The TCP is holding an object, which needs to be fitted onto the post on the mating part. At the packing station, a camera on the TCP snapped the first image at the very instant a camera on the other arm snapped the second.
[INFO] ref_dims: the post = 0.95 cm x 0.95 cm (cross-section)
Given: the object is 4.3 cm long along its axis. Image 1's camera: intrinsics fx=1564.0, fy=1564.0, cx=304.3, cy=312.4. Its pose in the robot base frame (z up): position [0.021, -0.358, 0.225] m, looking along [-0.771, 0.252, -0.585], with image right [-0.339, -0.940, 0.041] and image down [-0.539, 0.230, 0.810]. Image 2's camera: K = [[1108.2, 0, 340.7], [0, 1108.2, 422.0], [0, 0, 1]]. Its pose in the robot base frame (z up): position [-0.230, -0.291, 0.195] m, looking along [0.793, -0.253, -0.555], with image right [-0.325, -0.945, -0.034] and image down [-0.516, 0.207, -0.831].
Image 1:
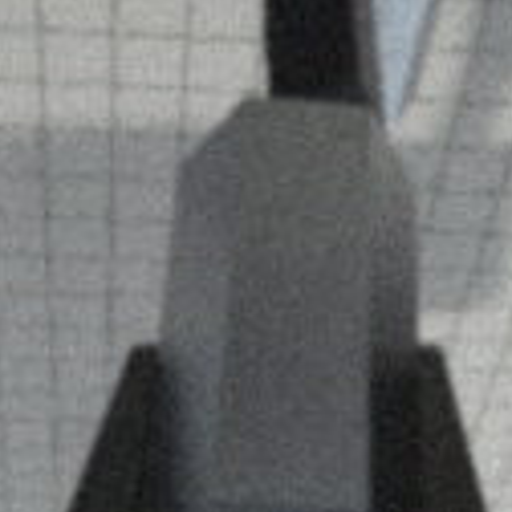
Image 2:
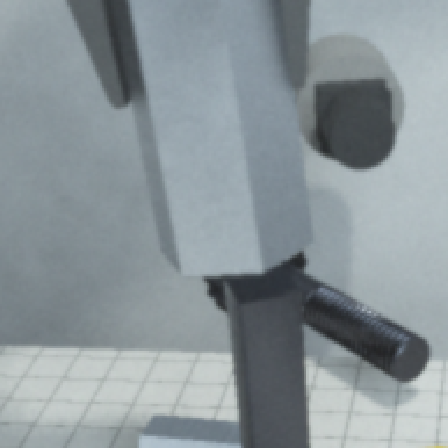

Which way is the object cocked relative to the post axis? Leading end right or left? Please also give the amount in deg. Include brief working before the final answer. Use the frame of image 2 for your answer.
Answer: Leading end at [237, 249]
30 mm back along its center line: [201, 33]
If it were straight, that would be at [217, 35]
The difference has a component of 15.5 px left
At about 7.75 px/mm, that's 15.5 / 7.75 = 2.0 mm
Its back end leans asin(2.0 / 30) = 4° that way, so its leading end points right
=> 4 deg right

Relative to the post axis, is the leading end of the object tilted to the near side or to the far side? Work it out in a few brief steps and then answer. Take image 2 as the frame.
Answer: Leading end at [237, 249]
30 mm back along its center line: [201, 33]
If it were straight, that would be at [217, 35]
The difference has a component of 4.2 px to the far side
At about 2.0 px/mm, that's 4.2 / 2.0 = 2.1 mm
Its back end leans asin(2.1 / 30) = 4° that way, so its leading end points to the near side
=> near side

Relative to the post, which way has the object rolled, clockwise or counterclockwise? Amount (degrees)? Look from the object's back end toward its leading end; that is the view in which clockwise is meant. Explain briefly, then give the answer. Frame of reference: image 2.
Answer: Across its leading end, its midline runs from [171, 265] to [299, 233]
Matched to the post, that would run from [170, 264] to [301, 235]
So it's rolled about 4° counterclockwise
=> 4 deg counterclockwise

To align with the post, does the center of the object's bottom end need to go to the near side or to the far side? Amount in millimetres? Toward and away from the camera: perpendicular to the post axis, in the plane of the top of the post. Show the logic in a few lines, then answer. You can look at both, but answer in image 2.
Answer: Image 2: leading end at [237, 249], post at [262, 284]
Image 1: leading end at [297, 174], post at [328, 123]
Let g be the gap along the axis, d the offset away from image 2's camera, and s the offset to the right in image 2
s ≈ -3.2 mm
In image 2 it looks 5.3 mm out along the axis: 0.9 g + 0.44 d = 5.3
In image 1 it looks 4.6 mm out along the axis: 0.74 g - 0.68 d - 0.04 s = 4.6
Solving: g = 5.9 mm, d = -0.1 mm
=> 0.1 mm to the far side

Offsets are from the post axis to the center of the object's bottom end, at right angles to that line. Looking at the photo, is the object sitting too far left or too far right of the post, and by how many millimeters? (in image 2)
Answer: Too far left, 3.2 mm

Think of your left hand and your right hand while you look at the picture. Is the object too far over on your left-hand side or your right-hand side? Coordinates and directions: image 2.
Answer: It's too far over on the left-hand side.

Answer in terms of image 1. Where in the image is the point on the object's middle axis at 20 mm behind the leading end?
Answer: [289, 340]

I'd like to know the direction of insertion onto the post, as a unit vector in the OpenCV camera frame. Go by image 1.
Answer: [-0.04, -0.81, 0.58]

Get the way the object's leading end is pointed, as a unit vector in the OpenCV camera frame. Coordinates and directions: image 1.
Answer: [0.03, -0.77, 0.63]

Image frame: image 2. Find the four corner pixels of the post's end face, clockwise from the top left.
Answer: [223, 277], [283, 266], [302, 292], [239, 304]

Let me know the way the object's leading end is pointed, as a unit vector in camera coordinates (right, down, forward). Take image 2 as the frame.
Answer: [0.11, 0.86, 0.50]

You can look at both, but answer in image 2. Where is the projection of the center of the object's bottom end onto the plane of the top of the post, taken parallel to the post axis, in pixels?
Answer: [240, 286]

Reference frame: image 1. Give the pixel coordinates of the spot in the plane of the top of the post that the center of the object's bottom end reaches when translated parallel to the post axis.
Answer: [295, 127]
